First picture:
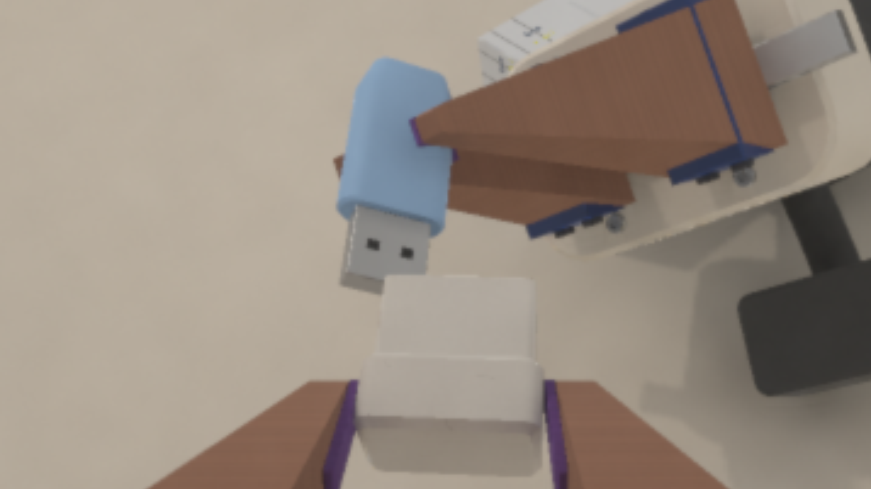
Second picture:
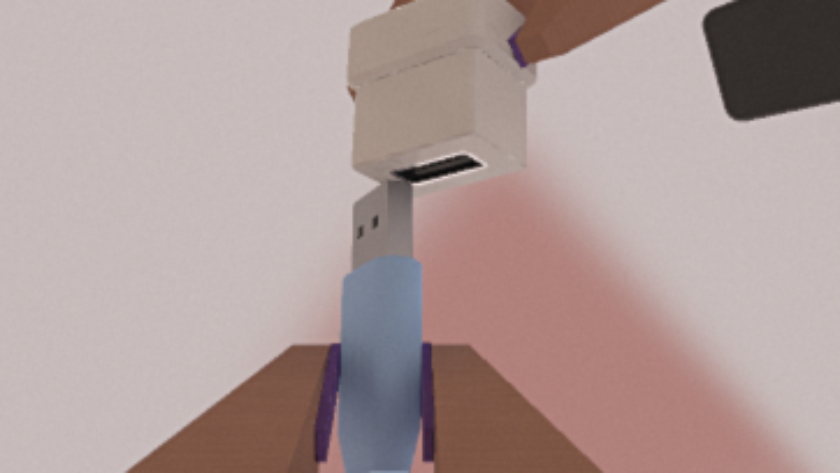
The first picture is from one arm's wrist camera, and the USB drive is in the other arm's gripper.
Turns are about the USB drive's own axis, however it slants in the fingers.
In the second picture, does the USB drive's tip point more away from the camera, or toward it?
away
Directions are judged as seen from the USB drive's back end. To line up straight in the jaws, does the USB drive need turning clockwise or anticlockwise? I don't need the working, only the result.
anticlockwise
